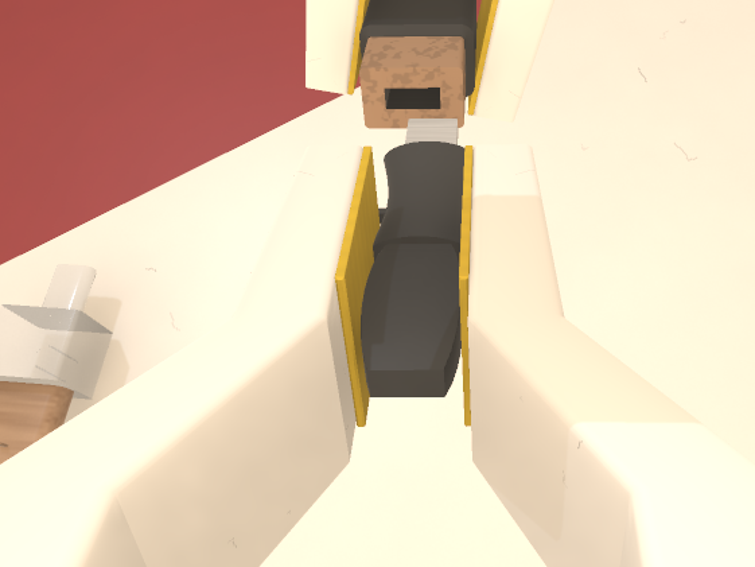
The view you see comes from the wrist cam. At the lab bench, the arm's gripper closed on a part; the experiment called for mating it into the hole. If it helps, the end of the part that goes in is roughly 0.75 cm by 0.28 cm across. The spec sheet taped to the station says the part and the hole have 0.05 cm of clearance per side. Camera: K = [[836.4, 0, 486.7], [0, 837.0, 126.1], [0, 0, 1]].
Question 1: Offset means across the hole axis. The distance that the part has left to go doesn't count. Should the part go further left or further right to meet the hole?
left
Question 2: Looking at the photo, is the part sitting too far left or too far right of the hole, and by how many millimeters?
Too far right, 4 mm
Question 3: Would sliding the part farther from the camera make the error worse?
Yes
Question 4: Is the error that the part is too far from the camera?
Yes
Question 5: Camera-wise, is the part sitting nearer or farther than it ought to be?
farther
